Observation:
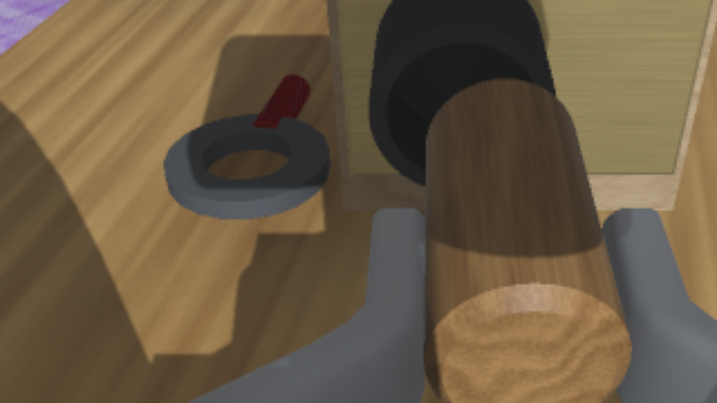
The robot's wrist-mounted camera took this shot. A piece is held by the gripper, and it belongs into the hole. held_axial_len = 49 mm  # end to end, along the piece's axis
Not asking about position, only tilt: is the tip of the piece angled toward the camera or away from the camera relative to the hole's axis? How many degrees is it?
0°
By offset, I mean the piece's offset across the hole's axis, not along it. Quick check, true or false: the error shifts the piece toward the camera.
False
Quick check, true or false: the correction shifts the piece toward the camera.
True
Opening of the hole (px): (462, 115)
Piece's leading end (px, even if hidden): (500, 140)
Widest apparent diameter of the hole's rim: 153 px
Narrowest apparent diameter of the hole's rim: 135 px
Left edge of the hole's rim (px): (387, 122)
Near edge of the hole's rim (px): (455, 43)
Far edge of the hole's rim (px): (469, 178)
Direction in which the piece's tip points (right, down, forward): [0.00, -0.64, 0.76]
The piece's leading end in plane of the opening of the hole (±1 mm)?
No
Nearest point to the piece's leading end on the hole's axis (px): (464, 140)
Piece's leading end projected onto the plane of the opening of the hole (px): (496, 115)
